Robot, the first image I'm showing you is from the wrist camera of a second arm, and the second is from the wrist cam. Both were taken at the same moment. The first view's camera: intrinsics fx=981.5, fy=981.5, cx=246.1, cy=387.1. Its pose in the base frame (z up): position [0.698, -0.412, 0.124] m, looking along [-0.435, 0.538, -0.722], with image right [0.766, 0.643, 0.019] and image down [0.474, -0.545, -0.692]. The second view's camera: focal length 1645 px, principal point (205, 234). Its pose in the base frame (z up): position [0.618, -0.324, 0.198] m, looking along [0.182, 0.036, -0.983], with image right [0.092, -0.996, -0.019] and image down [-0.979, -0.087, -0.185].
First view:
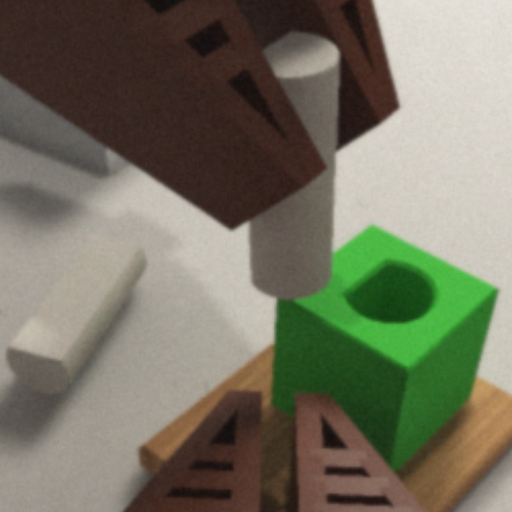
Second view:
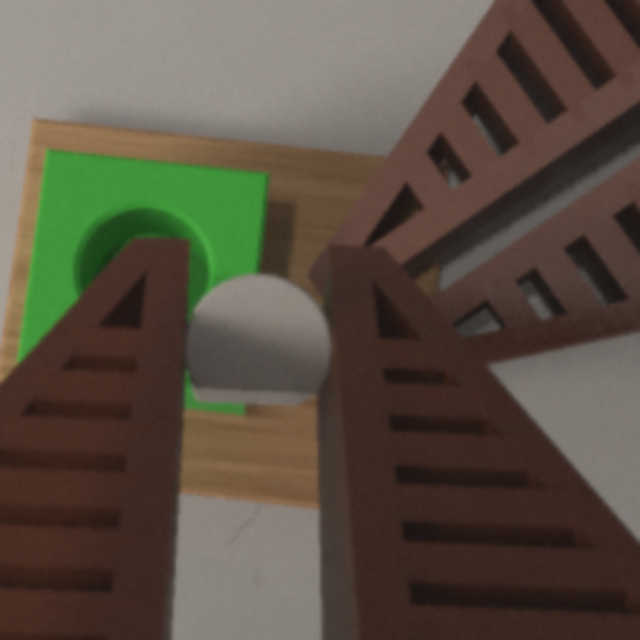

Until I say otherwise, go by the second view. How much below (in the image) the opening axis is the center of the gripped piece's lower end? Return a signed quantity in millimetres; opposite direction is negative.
11

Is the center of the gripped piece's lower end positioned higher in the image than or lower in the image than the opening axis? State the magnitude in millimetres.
Lower, 11 mm

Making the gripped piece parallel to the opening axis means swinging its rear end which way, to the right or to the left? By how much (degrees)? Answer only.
Left, 1°

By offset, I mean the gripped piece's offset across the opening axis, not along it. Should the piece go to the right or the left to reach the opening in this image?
The left

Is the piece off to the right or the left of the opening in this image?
The right

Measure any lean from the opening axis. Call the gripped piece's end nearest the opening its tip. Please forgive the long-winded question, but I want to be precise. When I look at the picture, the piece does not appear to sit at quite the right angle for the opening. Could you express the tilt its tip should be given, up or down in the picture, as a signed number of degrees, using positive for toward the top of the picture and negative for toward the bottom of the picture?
-3°

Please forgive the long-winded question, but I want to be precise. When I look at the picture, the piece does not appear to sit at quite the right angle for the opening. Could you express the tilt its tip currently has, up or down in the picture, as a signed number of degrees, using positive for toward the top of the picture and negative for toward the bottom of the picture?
+3°

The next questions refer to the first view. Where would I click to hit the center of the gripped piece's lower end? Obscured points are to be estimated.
(290, 273)

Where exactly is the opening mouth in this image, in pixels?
(389, 290)

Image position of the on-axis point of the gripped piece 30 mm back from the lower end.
(289, 79)

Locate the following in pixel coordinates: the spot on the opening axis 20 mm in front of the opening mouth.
(407, 176)

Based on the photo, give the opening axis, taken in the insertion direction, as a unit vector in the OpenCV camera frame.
[-0.02, 0.69, 0.72]

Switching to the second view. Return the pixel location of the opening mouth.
(143, 270)

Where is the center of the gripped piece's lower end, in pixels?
(248, 369)

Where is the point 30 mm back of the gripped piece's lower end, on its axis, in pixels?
(257, 350)

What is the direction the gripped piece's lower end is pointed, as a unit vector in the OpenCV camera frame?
[0.00, 0.13, 0.99]

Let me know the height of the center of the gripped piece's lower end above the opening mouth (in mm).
5 mm

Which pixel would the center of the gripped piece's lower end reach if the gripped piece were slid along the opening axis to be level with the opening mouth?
(247, 374)

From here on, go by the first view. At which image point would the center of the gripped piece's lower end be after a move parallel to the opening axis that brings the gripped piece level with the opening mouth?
(288, 300)

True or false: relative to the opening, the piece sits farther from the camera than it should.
False

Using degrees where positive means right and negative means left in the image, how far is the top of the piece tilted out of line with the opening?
-3°

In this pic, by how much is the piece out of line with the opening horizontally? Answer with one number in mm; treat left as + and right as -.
+14 mm

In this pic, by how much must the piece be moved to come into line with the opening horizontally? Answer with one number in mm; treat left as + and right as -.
-14 mm
